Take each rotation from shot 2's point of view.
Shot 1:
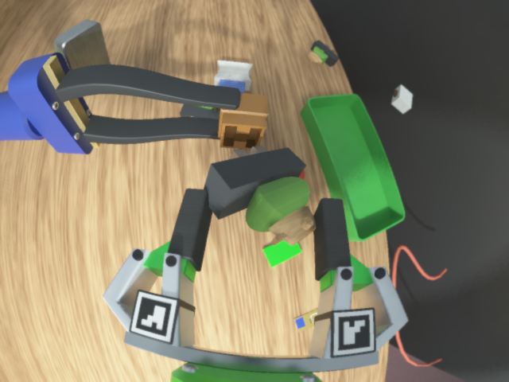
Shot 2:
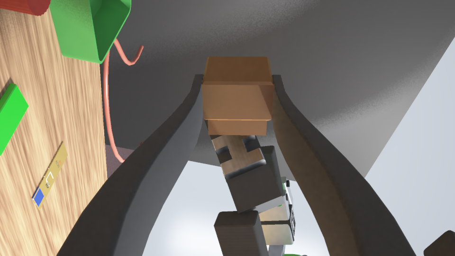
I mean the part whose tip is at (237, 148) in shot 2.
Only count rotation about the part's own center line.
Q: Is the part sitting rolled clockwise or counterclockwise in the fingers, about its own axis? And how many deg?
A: Counterclockwise, 26°
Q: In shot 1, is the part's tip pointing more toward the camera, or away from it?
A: Away
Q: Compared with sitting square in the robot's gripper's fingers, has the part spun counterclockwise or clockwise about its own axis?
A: Counterclockwise
